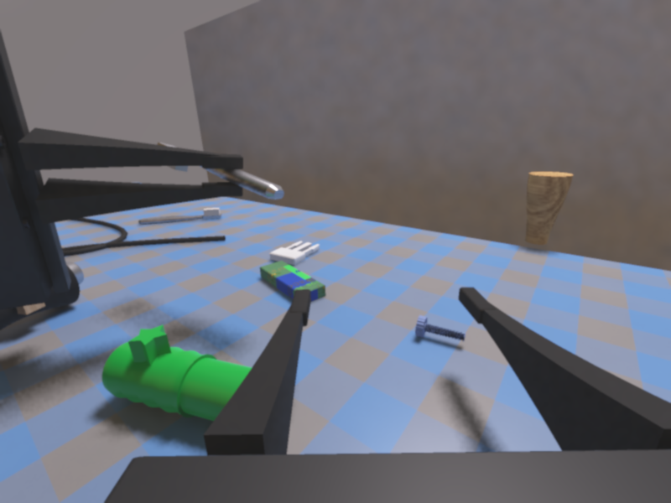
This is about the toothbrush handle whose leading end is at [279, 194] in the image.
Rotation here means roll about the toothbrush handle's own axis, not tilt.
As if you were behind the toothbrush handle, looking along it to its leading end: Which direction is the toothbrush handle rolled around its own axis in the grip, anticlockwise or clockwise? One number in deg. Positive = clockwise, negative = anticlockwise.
-15
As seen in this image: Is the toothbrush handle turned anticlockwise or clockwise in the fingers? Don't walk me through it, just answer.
clockwise
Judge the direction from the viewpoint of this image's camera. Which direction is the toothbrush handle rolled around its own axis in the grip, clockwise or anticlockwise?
clockwise
